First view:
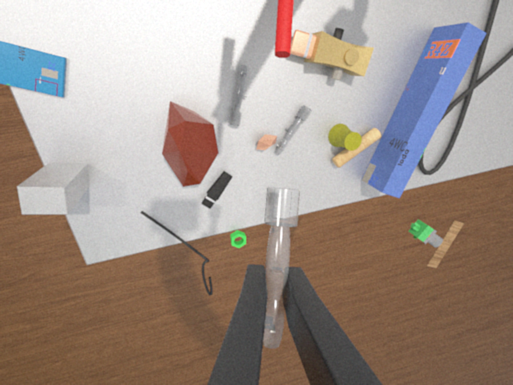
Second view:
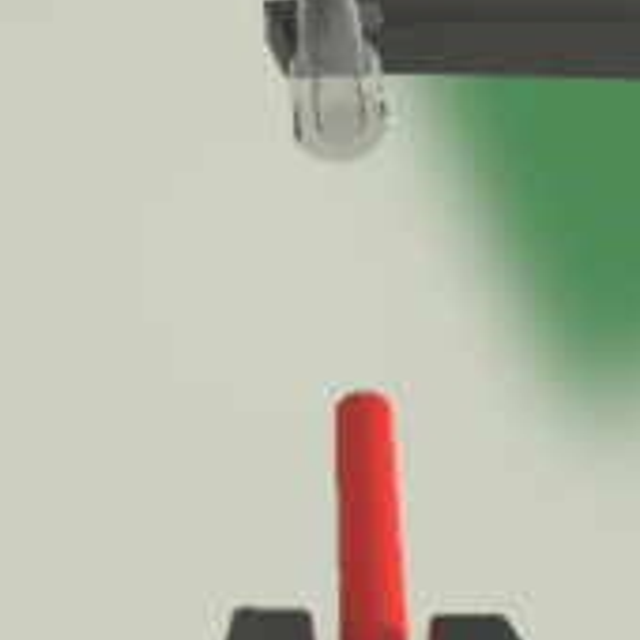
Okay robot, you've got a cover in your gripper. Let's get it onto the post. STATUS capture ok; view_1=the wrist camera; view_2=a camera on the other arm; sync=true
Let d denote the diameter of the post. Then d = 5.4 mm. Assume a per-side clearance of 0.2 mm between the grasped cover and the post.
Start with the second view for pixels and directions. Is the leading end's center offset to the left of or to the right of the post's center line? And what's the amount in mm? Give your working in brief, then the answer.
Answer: Leading end at (341, 124), post at (363, 411)
Gap along the axis ≈ 44.5 mm
Pushed straight on, it lands at (350, 384)
Its miss has a component of 11.1 px left
Scale that way ≈ 10.98 px/mm
Offset = 11.1 / 10.98 = 1.0 mm
=> 1.0 mm left

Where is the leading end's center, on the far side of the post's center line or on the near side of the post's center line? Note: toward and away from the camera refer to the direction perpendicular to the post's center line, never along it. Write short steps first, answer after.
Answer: The second view: leading end at (341, 124), post at (363, 411)
The first view: leading end at (283, 188), post at (282, 54)
Let g be the gap along the axis, d the offset away from the second view's camera, and s the offset to the right in the second view
s ≈ -1.0 mm
In the second view it looks 33.0 mm out along the axis: 0.69 g - 0.73 d = 33.0
In the first view it looks 3.3 mm across the axis (right is positive): -0.99 d + 0.15 s = 3.3
Solving: g = 44.1 mm, d = -3.5 mm
=> Near side

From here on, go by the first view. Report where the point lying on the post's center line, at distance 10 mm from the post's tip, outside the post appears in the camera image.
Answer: (280, 84)

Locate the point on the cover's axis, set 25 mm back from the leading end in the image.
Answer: (277, 262)

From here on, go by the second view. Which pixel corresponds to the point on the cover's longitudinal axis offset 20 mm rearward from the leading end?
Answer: (330, 41)

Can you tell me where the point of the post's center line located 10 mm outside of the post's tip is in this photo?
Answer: (359, 341)

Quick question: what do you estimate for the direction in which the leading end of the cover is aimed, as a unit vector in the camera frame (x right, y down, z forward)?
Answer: [0.03, 0.60, -0.80]

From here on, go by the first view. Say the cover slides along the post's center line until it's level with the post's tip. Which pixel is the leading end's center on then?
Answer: (291, 57)

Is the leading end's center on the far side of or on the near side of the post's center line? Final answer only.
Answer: Far side

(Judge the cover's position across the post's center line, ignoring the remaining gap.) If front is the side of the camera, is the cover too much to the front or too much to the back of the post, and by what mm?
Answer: Too much to the back, 1.6 mm.
